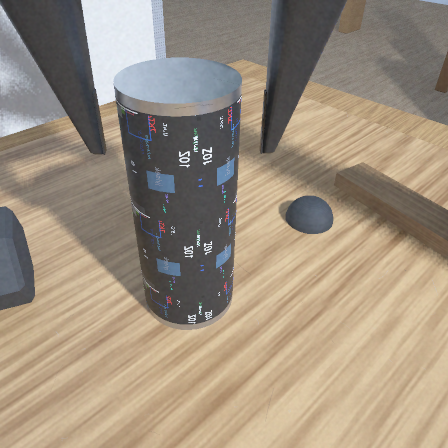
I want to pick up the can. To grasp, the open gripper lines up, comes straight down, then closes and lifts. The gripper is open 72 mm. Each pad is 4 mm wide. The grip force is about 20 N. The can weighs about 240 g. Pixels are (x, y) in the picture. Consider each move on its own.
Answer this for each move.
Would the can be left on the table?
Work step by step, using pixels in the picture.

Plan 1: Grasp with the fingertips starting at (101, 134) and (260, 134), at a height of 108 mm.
Way in: clear.
The fingers overlap it by 26 mm from their tips.
Width at the pads: 52 mm
Once gripped, the pads press on it head-on.
Weight: about 240 g
Center of mass: (185, 207), 1 mm horizontally from the middle of where it's gripped
The pads can hold that.
Answer: No.

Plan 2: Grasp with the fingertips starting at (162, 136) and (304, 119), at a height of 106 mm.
Way in: a finger hits the can at (156, 75).
Answer: Yes.
